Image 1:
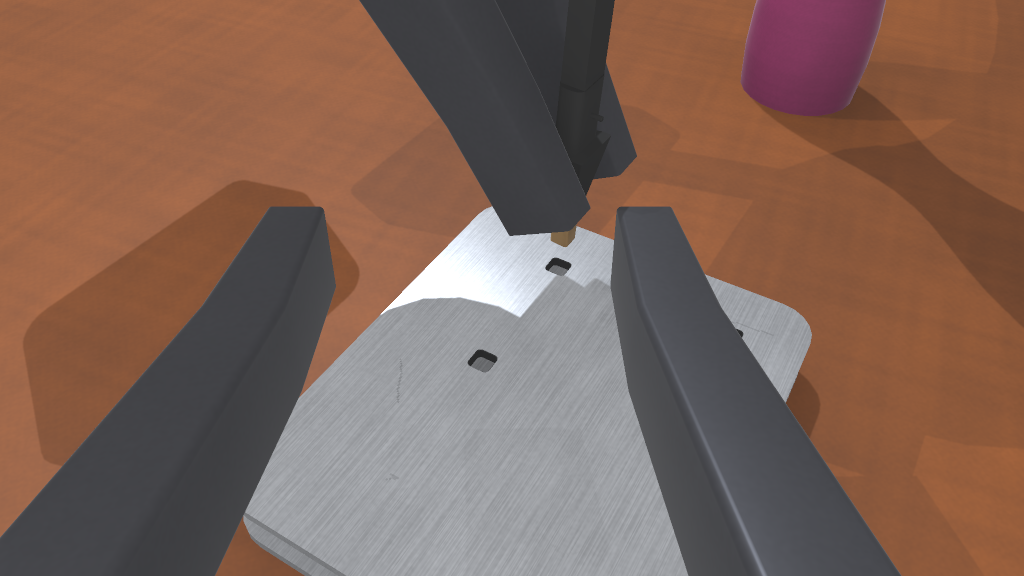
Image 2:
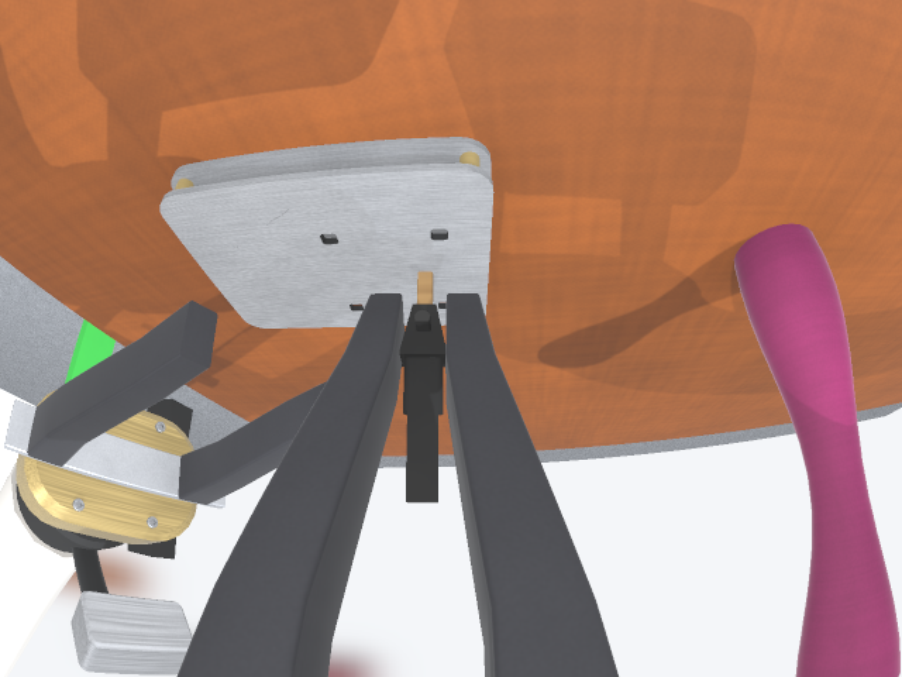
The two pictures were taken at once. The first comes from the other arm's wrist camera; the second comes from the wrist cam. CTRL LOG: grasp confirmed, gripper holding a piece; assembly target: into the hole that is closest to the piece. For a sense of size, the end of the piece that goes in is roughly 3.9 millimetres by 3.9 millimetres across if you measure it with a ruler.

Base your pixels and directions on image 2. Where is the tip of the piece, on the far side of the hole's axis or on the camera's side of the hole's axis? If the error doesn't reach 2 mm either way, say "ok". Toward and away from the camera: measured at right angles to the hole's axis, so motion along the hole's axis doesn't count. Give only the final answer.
far side

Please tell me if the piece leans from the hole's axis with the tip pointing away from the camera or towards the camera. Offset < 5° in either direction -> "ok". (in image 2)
ok
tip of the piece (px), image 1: [562, 239]
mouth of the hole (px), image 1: [558, 266]
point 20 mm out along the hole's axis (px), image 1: [563, 191]
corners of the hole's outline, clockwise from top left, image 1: [554, 256], [572, 264], [562, 276], [544, 269]
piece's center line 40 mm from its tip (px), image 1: [585, 56]
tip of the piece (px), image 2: [425, 275]
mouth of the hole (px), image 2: [439, 234]
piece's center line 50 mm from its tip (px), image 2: [422, 474]
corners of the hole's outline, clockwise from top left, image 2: [430, 229], [447, 229], [447, 239], [431, 240]
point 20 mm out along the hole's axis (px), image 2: [438, 299]
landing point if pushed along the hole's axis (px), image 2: [426, 240]
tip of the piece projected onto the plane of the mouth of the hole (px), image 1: [559, 280]
